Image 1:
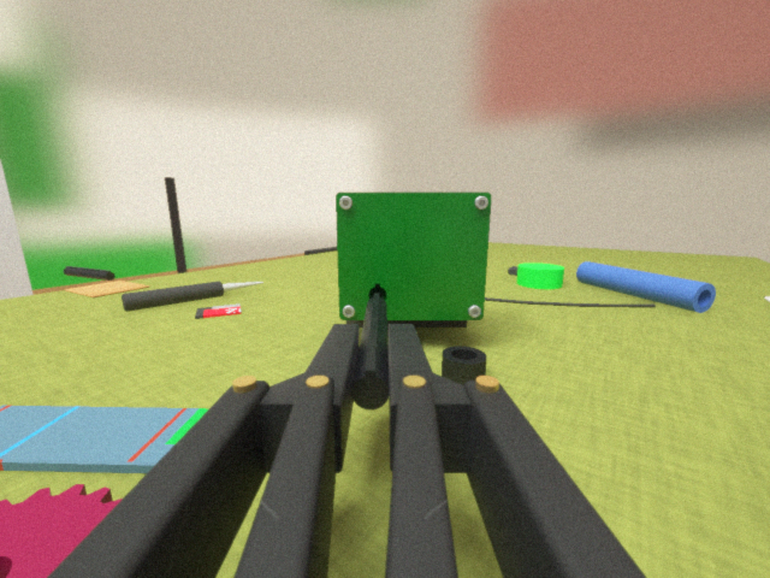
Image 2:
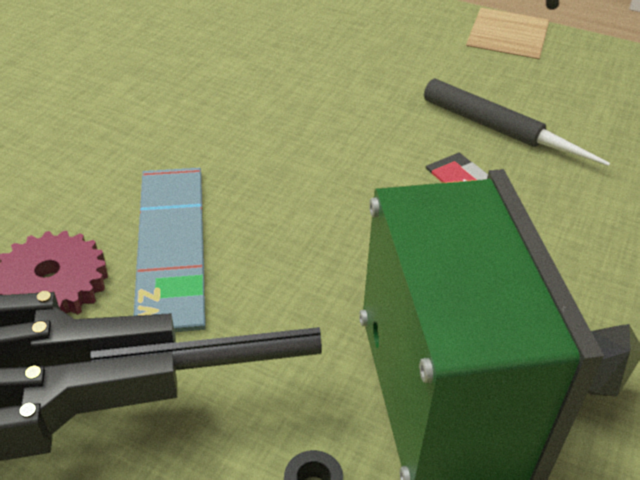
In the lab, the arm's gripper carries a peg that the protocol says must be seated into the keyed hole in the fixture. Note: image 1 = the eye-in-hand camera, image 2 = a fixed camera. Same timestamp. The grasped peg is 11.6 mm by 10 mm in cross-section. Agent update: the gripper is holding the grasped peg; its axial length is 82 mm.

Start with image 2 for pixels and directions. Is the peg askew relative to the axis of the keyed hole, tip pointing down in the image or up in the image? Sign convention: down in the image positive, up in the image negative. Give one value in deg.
0
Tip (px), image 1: (376, 306)
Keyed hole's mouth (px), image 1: (377, 295)
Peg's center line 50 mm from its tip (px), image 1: (373, 345)
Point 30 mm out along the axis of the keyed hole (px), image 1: (376, 311)
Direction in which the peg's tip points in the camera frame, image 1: [0.00, -0.23, 0.97]
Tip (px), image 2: (319, 340)
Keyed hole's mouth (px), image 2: (375, 334)
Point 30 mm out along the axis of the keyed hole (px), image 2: (297, 343)
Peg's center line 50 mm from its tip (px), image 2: (185, 355)
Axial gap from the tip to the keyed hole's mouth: 21.5 mm
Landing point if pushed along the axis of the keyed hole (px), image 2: (375, 334)
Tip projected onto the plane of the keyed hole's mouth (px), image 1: (377, 295)
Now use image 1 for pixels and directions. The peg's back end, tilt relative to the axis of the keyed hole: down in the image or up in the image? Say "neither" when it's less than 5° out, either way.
neither
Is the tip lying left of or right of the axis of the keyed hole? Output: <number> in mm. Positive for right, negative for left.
-0.1
